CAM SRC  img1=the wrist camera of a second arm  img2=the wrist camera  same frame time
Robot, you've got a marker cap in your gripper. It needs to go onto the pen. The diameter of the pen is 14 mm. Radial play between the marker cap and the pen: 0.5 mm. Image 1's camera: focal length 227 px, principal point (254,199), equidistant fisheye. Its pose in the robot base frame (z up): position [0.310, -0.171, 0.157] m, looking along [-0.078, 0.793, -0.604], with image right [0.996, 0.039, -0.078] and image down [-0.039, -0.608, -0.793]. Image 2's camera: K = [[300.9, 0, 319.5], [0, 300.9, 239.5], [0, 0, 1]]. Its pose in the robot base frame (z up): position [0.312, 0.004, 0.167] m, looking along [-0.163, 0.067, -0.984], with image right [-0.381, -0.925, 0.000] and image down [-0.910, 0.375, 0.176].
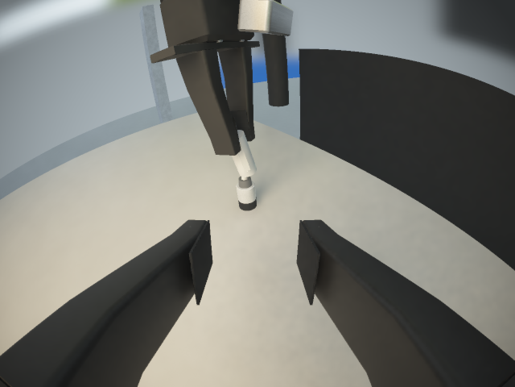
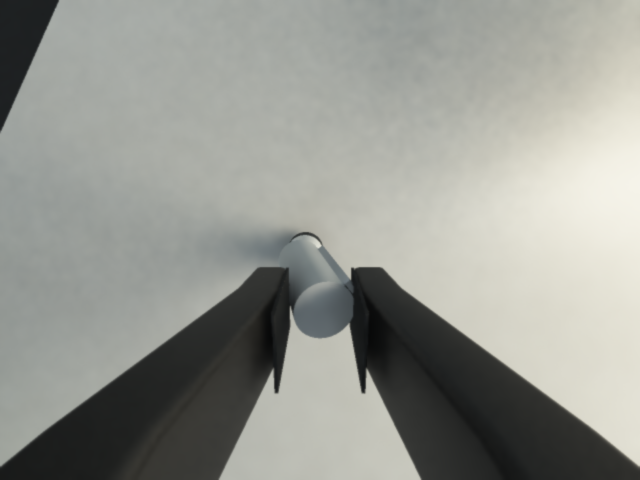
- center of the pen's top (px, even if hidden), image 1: (244,173)
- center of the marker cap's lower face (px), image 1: (248,171)
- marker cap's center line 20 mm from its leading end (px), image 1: (241,155)
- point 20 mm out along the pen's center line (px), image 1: (242,156)
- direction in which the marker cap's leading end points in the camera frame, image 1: [0.27, 0.66, 0.70]
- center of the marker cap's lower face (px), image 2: (300,260)
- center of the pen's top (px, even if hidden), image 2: (301,268)
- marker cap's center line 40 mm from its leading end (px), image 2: (322,306)
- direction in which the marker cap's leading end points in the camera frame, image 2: [-0.23, -0.28, 0.93]
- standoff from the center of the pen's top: 4 mm
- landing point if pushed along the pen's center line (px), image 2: (300,258)
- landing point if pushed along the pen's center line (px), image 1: (248,174)

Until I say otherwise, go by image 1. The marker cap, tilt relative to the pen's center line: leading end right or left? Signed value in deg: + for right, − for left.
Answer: 12

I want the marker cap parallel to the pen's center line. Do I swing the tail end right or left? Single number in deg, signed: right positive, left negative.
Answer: 12

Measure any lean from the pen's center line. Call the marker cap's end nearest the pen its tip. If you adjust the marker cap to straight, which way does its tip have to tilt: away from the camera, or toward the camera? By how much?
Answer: Toward the camera, 8 degrees

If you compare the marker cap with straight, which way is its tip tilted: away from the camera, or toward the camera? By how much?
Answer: Away from the camera, 8 degrees

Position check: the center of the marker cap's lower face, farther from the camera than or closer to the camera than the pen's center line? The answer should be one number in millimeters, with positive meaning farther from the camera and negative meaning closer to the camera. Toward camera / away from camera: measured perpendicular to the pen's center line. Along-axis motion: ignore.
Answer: -2

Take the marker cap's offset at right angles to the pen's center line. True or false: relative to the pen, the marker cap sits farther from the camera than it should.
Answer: False
